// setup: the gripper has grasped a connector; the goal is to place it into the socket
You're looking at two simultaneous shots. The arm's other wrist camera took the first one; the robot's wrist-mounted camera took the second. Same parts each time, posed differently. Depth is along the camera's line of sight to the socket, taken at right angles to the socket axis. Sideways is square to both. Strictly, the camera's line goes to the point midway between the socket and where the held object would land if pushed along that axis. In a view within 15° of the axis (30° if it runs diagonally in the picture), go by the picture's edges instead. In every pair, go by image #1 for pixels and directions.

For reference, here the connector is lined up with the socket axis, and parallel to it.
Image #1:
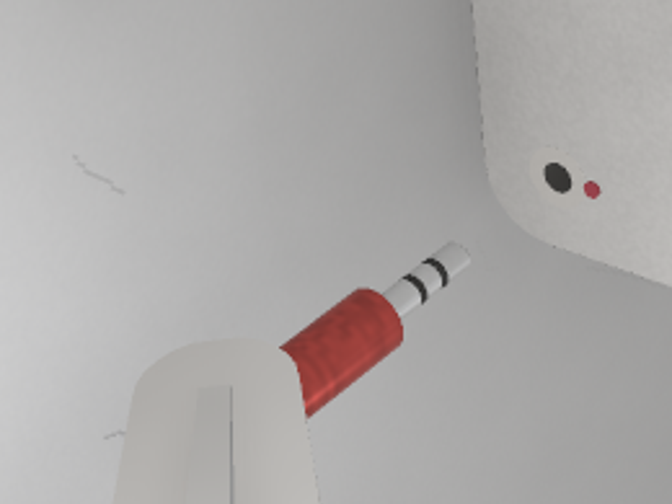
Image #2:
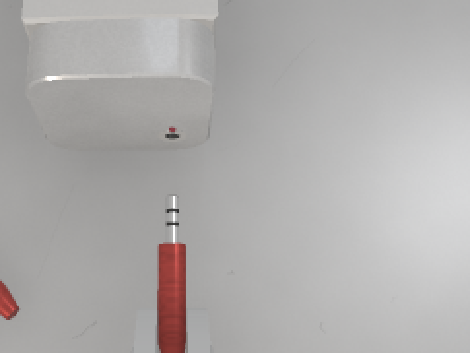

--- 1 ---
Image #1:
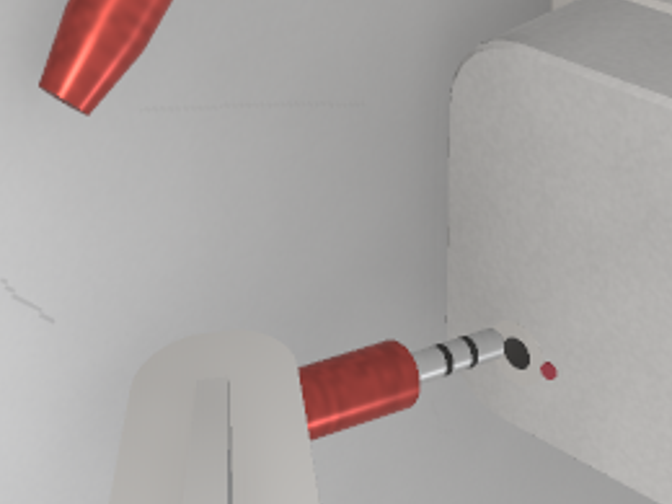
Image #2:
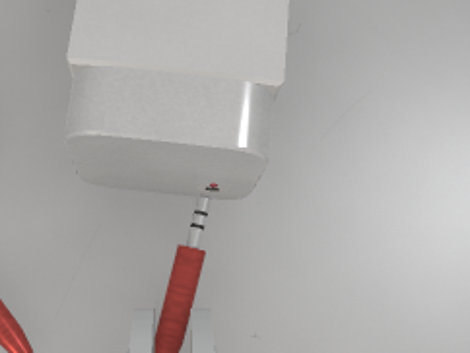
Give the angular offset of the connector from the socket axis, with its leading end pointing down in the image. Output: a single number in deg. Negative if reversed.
+9.8
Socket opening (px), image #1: (516, 353)
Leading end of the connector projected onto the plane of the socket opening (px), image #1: (507, 336)
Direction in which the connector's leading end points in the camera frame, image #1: [0.82, -0.27, 0.51]

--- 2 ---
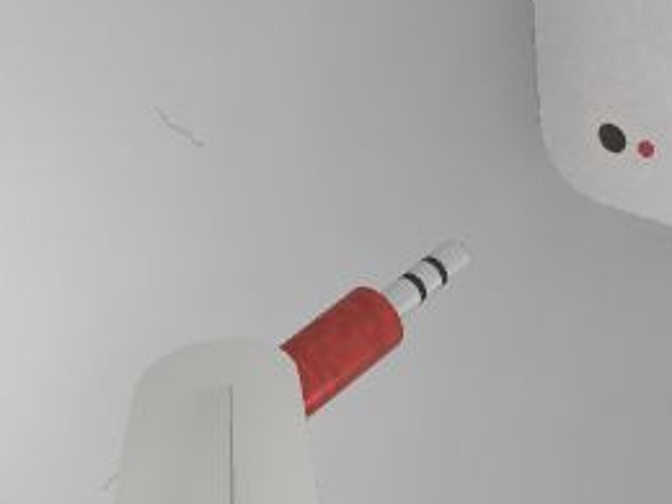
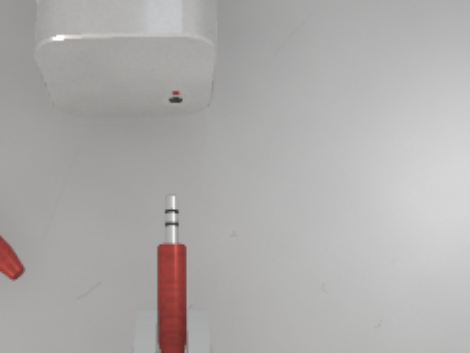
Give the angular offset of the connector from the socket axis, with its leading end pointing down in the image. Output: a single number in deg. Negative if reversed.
-0.4
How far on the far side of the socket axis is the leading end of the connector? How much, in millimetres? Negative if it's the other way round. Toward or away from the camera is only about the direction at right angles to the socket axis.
-1
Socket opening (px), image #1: (612, 138)
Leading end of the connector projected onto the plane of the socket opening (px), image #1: (615, 130)
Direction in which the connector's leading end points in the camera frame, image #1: [0.69, -0.55, 0.48]

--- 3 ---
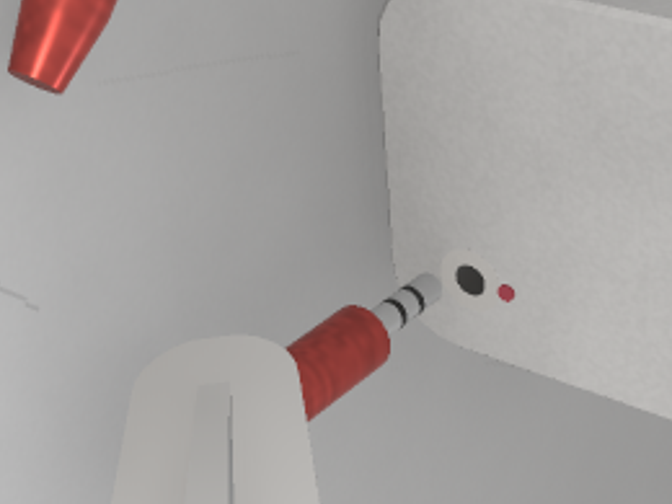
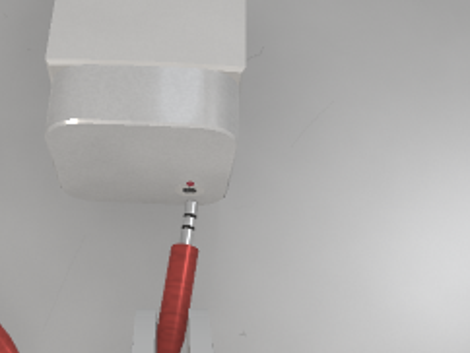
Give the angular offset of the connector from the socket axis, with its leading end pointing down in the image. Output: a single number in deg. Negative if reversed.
+2.8
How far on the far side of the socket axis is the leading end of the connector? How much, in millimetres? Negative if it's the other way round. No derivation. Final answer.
+3
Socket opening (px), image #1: (470, 280)
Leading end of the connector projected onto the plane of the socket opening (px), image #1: (439, 278)
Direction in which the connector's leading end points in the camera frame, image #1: [0.61, -0.45, 0.65]

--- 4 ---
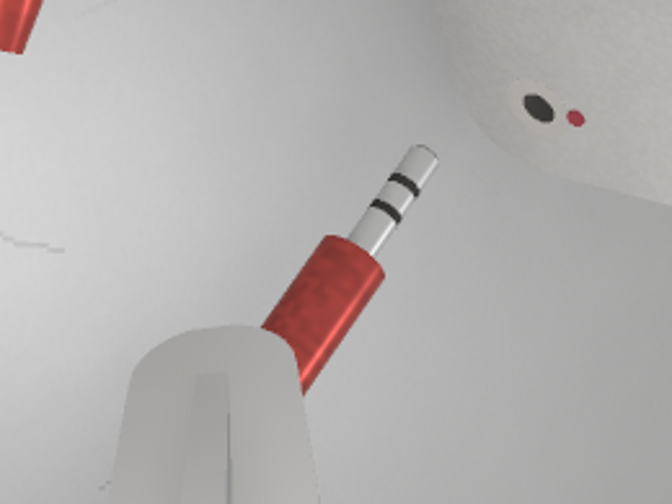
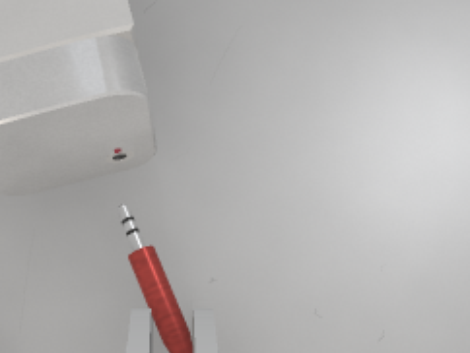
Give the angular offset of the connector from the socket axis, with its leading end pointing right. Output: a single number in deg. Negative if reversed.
-6.3
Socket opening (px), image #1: (538, 108)
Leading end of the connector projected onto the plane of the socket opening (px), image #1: (492, 79)
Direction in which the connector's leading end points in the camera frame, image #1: [0.56, -0.80, 0.23]
